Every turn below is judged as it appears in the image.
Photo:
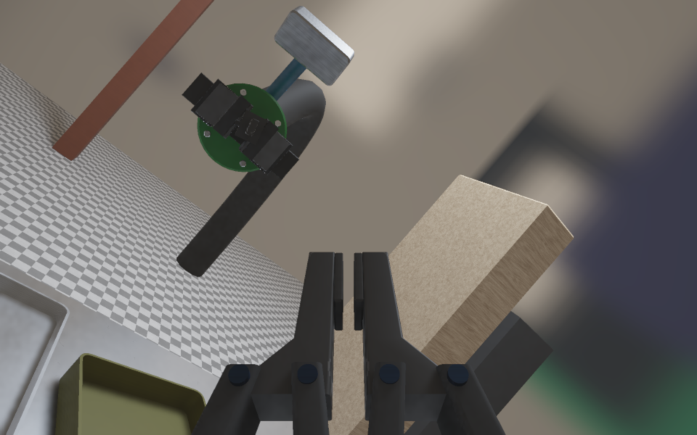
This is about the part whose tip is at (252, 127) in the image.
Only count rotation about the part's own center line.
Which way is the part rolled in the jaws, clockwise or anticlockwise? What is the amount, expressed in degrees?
Anticlockwise, 16°
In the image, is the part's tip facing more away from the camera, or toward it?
Toward
